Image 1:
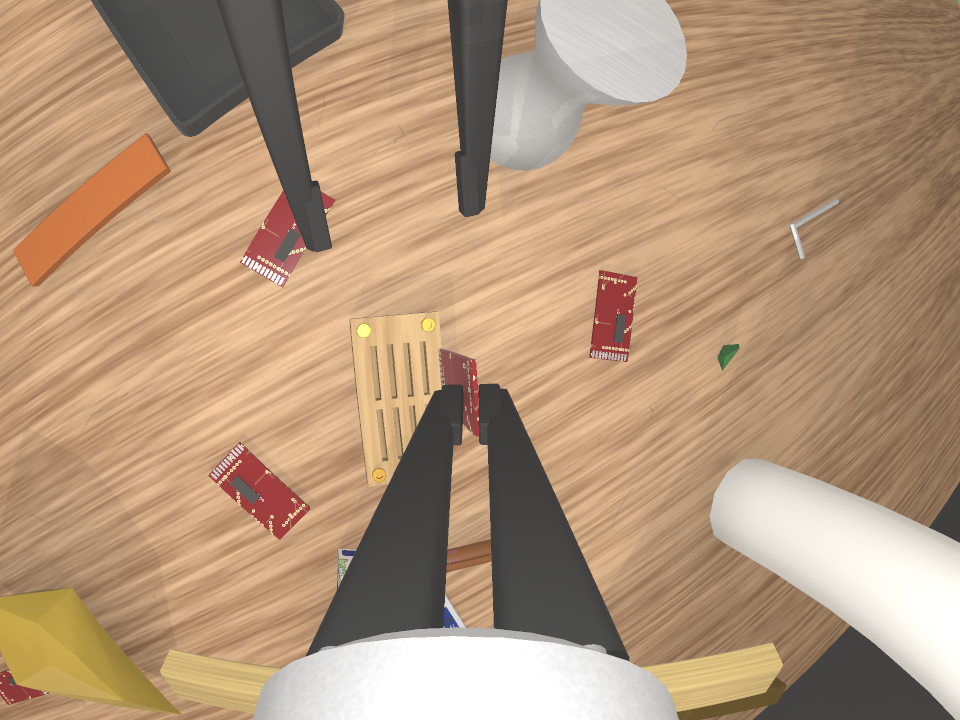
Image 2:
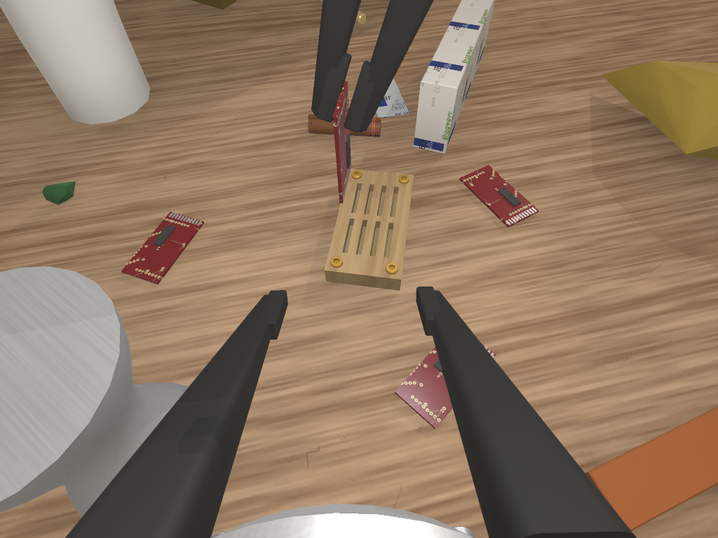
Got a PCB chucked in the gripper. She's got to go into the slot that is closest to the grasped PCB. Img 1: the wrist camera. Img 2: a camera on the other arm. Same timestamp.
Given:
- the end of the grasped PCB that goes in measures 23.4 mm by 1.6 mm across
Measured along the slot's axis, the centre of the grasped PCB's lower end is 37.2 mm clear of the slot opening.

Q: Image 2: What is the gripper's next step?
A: It's lined up and straight, so slide it straight in.
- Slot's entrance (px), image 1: (424, 368)
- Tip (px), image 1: (442, 378)
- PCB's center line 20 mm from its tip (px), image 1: (455, 386)
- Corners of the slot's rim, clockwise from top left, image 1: (419, 341), (425, 341), (429, 394), (424, 395)
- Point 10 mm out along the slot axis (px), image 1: (429, 370)
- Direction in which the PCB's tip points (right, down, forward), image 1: [-0.28, -0.09, 0.95]
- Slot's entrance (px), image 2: (348, 234)
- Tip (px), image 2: (345, 185)
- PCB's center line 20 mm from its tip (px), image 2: (343, 152)
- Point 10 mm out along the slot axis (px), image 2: (347, 223)
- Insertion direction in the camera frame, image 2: [0.02, 0.57, 0.82]
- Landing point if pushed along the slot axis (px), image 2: (348, 234)
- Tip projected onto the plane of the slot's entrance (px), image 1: (424, 368)

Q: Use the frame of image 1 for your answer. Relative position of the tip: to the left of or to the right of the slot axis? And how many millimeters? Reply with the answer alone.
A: 0.0 mm

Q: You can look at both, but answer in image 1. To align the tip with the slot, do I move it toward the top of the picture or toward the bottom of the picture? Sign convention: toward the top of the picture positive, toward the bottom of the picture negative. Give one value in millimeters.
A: 0.0
